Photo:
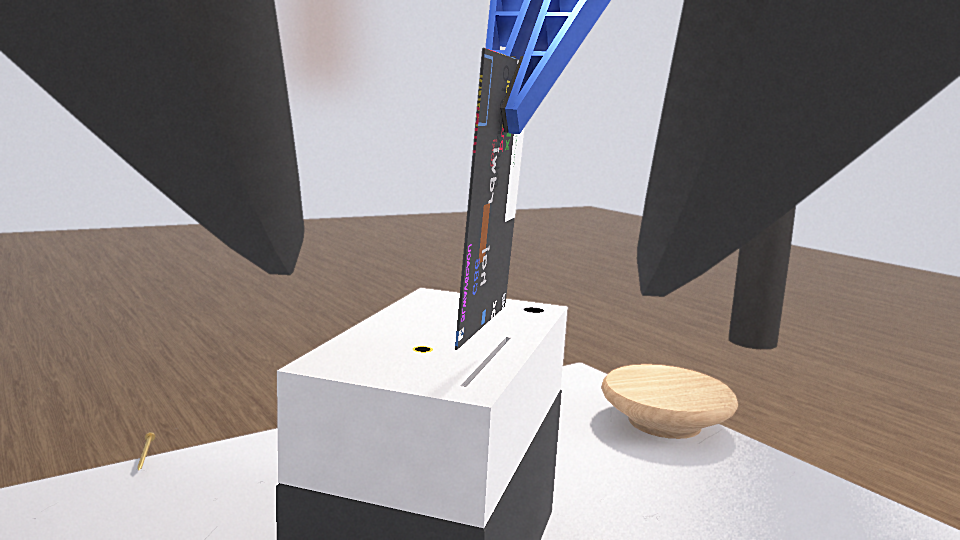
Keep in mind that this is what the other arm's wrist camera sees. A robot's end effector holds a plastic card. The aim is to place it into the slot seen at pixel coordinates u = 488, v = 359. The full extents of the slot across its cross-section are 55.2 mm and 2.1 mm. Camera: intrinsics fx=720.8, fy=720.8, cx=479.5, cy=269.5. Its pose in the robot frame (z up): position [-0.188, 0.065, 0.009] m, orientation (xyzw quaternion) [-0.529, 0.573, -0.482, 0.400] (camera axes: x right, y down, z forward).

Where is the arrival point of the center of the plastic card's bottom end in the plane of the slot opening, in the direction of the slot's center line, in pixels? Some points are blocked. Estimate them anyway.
(480, 368)
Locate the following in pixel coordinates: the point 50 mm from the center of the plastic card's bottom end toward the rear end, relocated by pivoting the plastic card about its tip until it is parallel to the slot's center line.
(490, 174)
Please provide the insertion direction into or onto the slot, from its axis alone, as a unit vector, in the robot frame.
[0.00, 0.00, -1.00]
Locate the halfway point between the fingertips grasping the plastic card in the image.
(499, 120)
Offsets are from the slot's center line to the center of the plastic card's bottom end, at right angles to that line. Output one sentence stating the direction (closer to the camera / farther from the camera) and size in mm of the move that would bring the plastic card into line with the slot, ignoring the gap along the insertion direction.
Move it 9 mm farther from the camera.
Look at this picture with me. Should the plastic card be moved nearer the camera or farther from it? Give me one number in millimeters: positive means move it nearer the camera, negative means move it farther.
-9 mm
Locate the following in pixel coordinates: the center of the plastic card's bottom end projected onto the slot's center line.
(490, 319)
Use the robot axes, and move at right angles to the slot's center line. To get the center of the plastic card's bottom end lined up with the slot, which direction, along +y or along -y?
-y
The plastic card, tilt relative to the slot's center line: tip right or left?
Left
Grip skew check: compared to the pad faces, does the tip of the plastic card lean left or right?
Left
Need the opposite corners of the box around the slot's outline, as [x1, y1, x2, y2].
[460, 337, 511, 386]
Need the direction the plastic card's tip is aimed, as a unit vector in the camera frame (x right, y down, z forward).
[-0.09, 0.97, 0.22]
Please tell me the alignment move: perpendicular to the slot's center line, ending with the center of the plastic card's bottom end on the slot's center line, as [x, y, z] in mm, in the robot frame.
[8.7, -3.8, 0.0]
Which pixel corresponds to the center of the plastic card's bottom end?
(482, 326)
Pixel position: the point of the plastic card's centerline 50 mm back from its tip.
(497, 175)
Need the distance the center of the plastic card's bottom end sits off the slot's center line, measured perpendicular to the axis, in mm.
9 mm
